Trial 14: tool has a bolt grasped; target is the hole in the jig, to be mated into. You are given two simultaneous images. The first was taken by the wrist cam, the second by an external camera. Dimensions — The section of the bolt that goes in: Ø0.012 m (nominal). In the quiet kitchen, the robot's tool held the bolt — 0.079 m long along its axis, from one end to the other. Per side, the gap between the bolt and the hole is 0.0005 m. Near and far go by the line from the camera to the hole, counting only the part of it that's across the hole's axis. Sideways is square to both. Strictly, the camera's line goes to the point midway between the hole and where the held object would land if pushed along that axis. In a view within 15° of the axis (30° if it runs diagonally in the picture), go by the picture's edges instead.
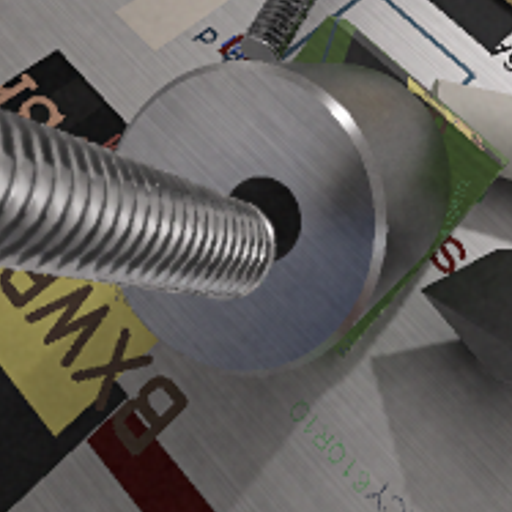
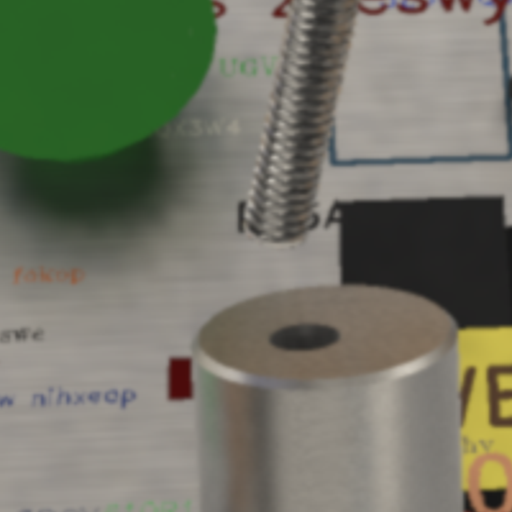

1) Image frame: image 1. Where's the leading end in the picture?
(234, 250)
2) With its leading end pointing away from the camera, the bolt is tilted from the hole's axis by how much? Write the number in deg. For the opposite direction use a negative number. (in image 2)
13
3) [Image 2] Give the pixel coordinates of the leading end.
(275, 232)
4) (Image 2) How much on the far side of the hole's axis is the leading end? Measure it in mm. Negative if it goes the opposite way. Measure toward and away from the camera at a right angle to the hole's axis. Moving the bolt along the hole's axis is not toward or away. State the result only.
-3.9
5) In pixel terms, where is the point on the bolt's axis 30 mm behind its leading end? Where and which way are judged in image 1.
(90, 212)
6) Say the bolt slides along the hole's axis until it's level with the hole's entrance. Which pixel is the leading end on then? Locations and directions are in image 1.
(297, 220)
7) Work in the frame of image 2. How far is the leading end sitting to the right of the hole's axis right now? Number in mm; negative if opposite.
-4.5
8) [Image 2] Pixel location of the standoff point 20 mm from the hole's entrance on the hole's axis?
(300, 231)
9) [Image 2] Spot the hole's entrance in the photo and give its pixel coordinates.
(304, 337)
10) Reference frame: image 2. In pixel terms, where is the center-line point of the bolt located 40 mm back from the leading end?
(318, 34)
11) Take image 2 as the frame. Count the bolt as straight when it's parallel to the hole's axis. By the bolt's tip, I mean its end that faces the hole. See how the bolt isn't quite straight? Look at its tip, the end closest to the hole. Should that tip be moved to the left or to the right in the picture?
Right
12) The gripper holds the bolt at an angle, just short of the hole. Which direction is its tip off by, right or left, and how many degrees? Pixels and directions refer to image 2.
Left, 13 degrees
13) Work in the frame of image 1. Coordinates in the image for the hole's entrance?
(261, 219)
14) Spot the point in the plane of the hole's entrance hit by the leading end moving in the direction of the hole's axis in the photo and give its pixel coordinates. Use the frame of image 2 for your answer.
(279, 347)
